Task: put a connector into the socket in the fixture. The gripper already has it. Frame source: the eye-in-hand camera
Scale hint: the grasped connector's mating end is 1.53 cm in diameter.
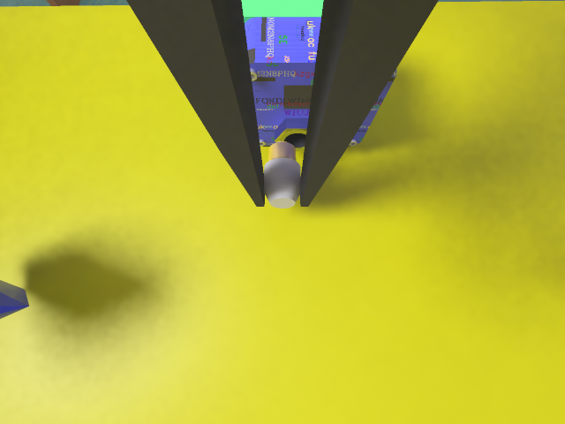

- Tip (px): [282, 147]
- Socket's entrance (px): [297, 140]
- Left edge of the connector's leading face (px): [272, 147]
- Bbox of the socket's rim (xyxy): [284, 133, 310, 148]
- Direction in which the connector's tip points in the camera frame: [-0.01, -0.92, 0.38]
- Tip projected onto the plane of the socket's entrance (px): [282, 136]

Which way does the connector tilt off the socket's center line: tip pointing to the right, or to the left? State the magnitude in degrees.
Left, 1°

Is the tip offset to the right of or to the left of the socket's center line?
Left

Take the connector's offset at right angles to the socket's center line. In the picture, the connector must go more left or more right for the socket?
More right

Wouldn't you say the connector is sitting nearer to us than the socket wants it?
Yes

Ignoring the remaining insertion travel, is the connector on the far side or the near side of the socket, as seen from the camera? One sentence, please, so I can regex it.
It is on the near side.
